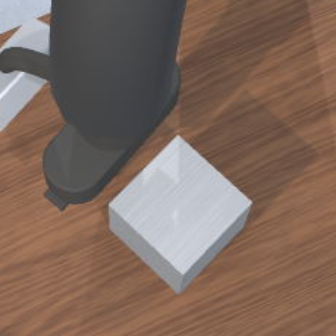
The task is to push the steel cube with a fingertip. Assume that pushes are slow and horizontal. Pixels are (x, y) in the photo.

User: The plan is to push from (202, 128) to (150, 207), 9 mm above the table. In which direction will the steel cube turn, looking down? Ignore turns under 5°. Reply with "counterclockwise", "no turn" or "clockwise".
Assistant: counterclockwise
